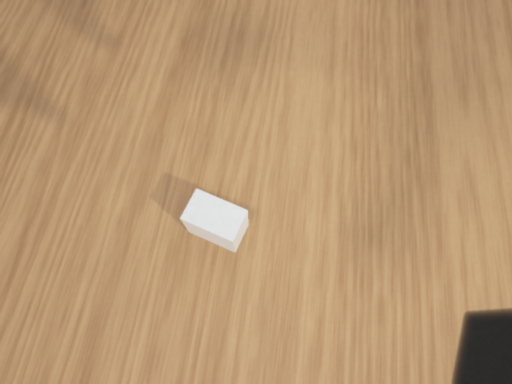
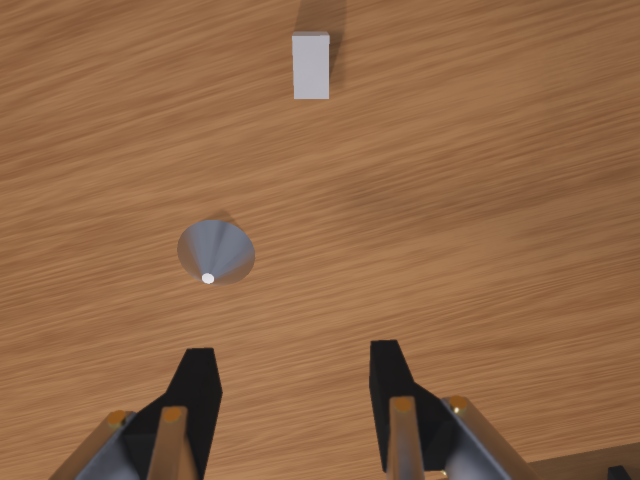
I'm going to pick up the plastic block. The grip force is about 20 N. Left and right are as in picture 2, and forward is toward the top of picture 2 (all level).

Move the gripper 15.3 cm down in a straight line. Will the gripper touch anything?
No
